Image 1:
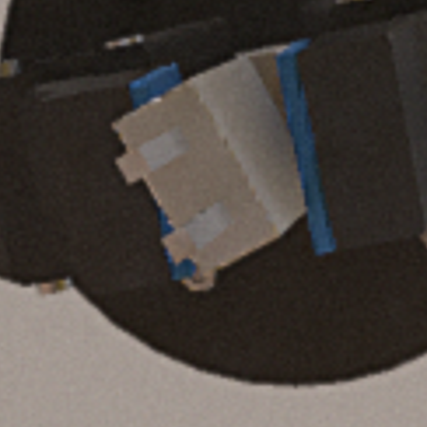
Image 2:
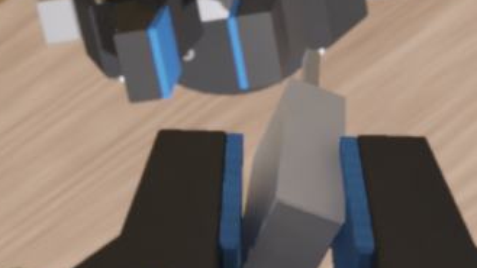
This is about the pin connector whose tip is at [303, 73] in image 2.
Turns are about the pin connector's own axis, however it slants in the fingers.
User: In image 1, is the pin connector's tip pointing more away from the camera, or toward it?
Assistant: Toward
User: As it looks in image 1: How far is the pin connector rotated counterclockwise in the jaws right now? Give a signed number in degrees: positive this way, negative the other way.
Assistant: 19
